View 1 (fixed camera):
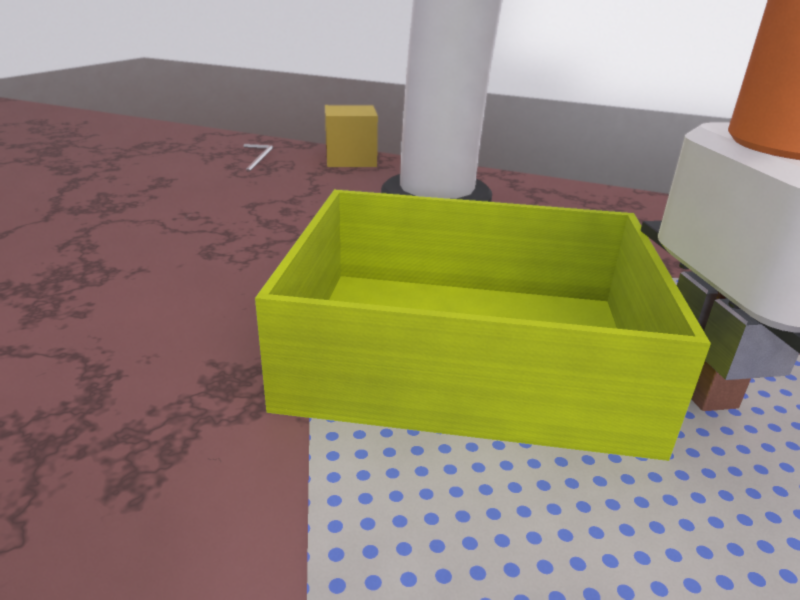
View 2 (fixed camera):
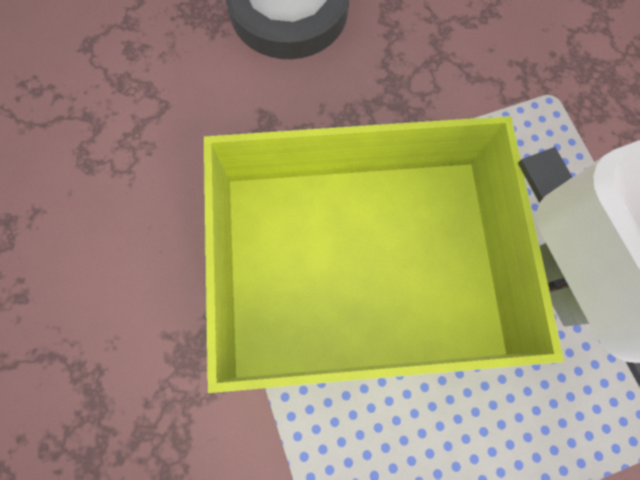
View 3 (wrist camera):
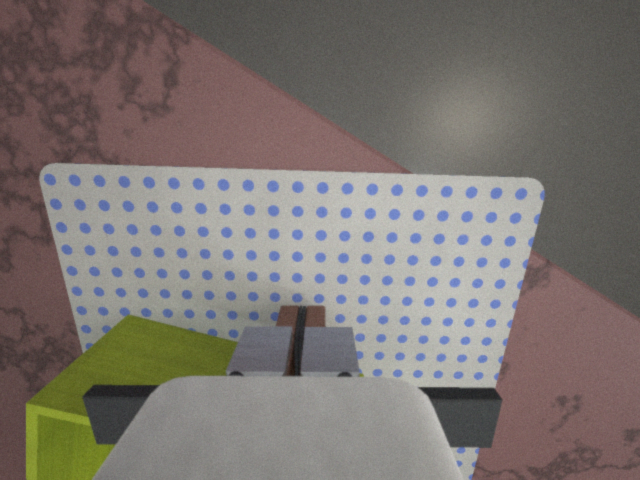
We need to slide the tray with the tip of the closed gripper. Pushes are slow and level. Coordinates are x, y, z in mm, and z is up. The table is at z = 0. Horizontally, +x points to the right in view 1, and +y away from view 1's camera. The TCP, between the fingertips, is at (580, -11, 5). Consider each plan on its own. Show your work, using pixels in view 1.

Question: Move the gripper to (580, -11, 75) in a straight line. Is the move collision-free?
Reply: Path of the gripper's tip: (706, 393) to (756, 256)
Height above the table: 5 mm to 75 mm
Nothing is in the way.
Answer: Yes

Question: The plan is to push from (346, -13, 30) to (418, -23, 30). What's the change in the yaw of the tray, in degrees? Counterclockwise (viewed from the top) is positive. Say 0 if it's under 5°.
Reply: Center of mass: (470, 315)
Path: (192, 336) to (355, 354)
Looking along the push, its line passes 57 mm right of the center of mass.
Pushing on the right turns it counterclockwise.
Answer: 18

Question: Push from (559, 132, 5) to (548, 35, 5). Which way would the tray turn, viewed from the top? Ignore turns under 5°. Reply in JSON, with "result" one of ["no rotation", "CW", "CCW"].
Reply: Center of mass: (470, 315)
Path: (579, 259) to (607, 338)
Looking along the push, its line passes 74 mm left of the center of mass.
Pushing on the left turns it clockwise.
Answer: {"result": "CW"}

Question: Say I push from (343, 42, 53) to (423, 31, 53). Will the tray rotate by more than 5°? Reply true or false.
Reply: Center of mass: (470, 315)
Path: (212, 236) to (373, 250)
Looking along the push, its line passes 3 mm right of the center of mass.
That leaves almost no lever to turn it.
Answer: false

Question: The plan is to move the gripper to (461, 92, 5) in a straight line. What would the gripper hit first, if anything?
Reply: Path of the gripper's tip: (706, 393) to (437, 282)
Height above the table: 5 mm to 5 mm
After 7 mm, a finger hits the tray at (652, 309).
Answer: The tray
